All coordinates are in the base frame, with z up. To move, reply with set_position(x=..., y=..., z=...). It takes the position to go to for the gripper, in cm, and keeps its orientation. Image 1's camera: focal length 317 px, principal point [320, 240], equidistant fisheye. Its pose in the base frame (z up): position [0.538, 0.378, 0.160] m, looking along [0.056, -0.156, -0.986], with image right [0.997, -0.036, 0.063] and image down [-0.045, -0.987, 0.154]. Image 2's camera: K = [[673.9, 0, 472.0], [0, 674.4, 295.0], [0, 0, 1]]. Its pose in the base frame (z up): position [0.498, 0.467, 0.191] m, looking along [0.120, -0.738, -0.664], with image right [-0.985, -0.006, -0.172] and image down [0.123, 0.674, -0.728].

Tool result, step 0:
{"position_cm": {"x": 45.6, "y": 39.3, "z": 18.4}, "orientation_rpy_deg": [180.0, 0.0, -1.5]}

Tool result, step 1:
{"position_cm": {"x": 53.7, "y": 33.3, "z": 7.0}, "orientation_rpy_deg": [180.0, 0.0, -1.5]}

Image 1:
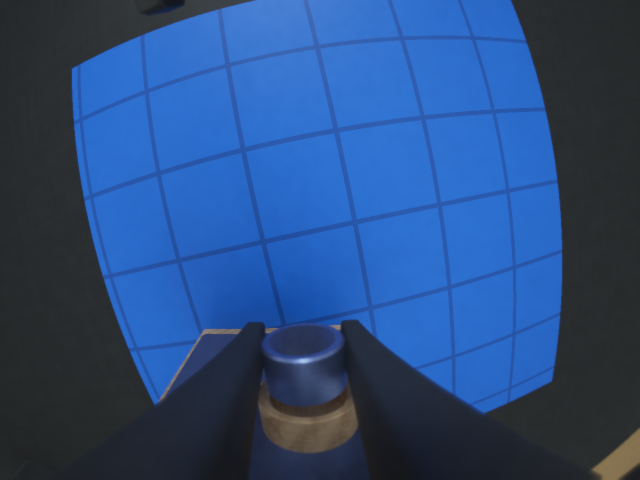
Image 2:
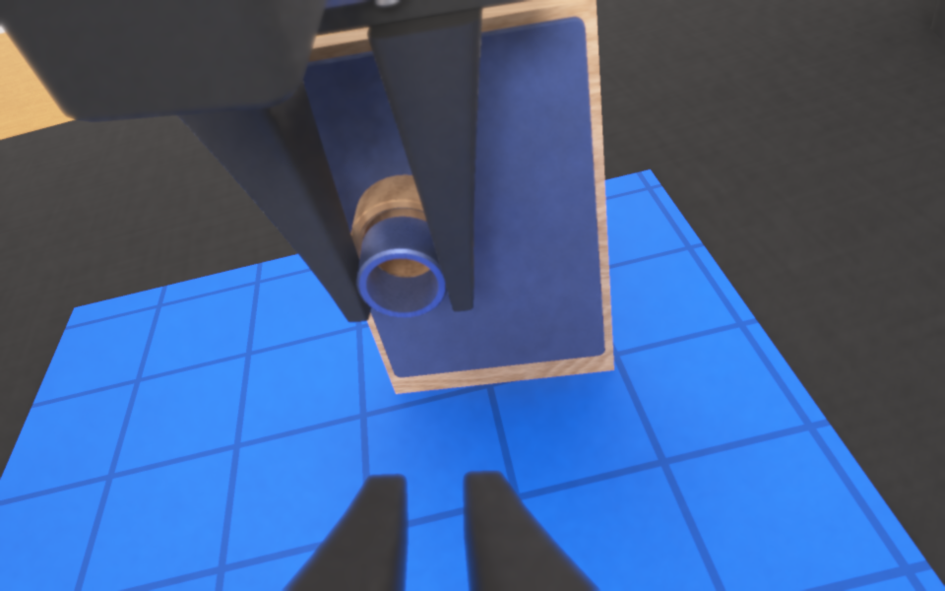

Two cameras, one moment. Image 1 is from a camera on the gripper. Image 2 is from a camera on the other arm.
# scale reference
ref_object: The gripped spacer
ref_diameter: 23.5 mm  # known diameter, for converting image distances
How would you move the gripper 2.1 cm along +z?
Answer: set_position(x=53.7, y=33.3, z=9.1)
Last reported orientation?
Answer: [180.0, 0.0, -1.5]
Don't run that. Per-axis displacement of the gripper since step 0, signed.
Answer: {"x": 8.1, "y": -6.0, "z": -11.4}
